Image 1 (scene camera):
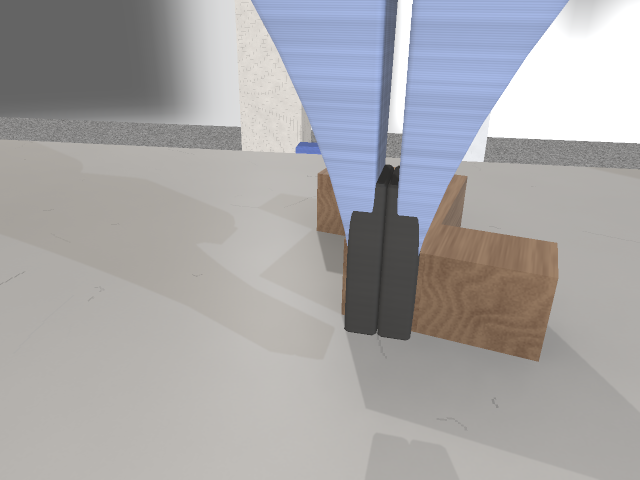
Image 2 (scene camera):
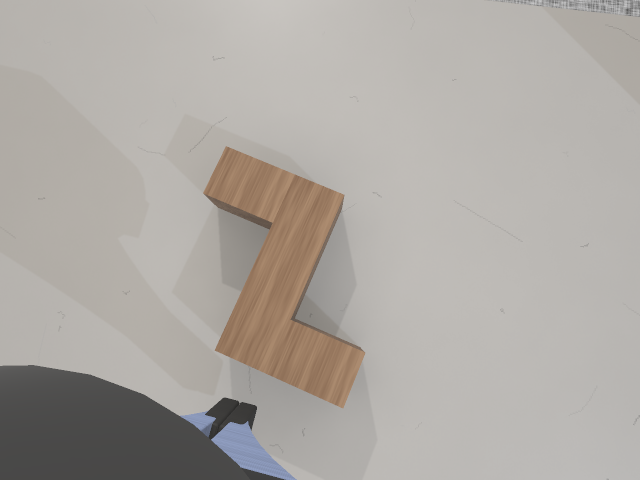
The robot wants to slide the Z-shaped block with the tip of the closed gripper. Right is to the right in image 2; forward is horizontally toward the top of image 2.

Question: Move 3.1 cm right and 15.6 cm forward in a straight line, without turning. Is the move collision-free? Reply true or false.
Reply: false
